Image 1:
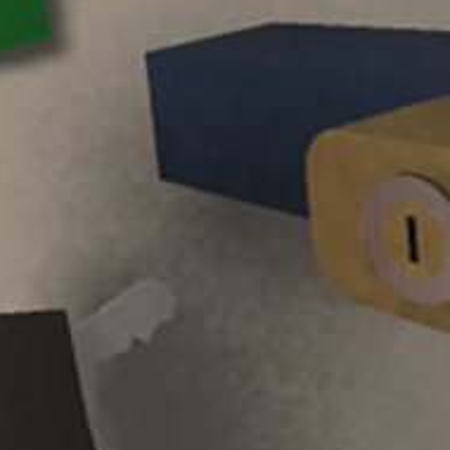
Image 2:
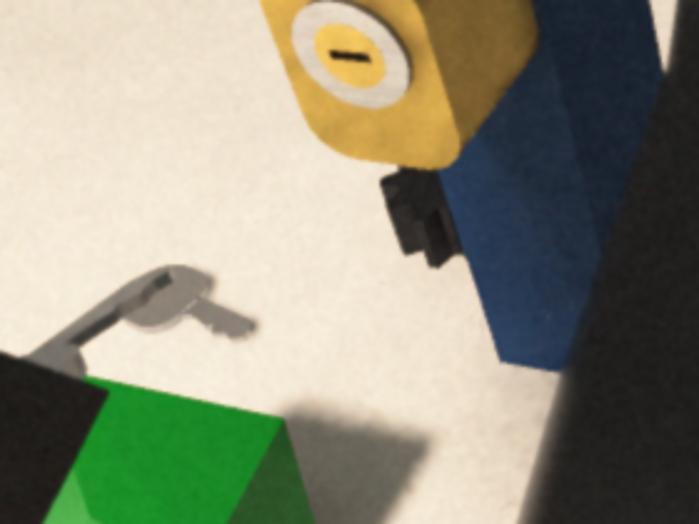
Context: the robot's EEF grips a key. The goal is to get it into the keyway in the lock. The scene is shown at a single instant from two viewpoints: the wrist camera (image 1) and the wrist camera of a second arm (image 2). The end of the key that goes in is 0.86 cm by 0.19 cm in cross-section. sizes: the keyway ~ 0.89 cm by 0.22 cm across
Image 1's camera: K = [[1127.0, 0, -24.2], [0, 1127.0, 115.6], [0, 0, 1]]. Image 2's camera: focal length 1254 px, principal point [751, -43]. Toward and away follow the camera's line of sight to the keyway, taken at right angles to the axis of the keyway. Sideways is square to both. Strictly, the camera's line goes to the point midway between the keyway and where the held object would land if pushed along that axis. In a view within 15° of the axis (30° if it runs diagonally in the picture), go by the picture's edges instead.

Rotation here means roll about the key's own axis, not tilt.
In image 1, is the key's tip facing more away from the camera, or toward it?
Away
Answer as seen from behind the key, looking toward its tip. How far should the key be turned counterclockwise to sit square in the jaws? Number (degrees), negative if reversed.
-28
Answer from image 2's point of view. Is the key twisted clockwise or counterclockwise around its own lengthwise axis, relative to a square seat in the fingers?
Counterclockwise
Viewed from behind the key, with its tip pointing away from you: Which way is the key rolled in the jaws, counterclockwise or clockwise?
Counterclockwise
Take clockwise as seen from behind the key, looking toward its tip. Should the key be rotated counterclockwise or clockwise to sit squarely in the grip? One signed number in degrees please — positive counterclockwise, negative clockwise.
-28
